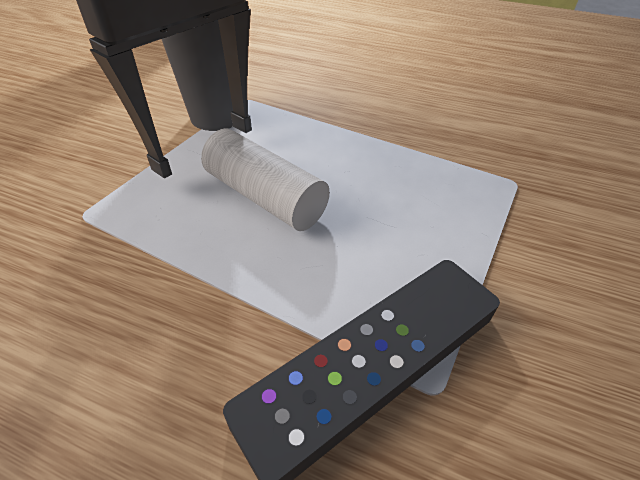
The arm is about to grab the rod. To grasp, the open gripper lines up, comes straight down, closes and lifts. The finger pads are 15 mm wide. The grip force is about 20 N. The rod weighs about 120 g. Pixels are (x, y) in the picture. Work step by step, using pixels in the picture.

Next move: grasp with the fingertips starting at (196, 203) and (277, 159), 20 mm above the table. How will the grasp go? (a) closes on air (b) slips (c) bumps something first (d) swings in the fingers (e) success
Way in: clear.
The fingers overlap it by 21 mm from their tips.
Width at the pads: 41 mm
Once gripped, the pads press on it about 5° from head-on.
Weight: about 120 g
Center of mass: (263, 177), 10 mm horizontally from the middle of where it's gripped
The pads can hold that.
Answer: e
